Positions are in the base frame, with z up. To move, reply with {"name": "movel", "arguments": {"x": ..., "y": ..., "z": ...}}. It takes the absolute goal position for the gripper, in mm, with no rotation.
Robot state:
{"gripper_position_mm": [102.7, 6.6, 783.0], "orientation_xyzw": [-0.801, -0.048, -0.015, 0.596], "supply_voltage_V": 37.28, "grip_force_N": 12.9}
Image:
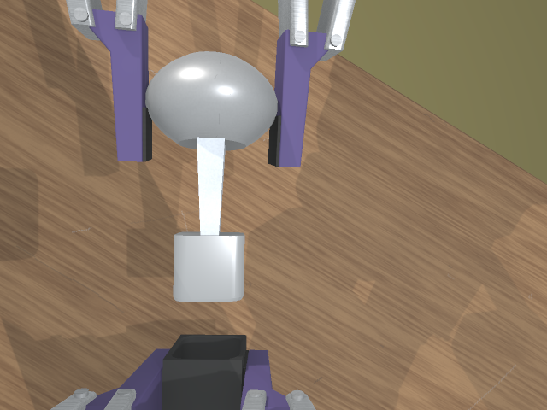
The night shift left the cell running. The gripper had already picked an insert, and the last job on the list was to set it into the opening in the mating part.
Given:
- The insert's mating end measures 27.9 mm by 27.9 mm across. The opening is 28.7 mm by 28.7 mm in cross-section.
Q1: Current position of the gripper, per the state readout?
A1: [102.7, 6.6, 783.0]
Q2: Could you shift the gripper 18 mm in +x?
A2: {"name": "movel", "arguments": {"x": 120.7, "y": 6.6, "z": 783.0}}
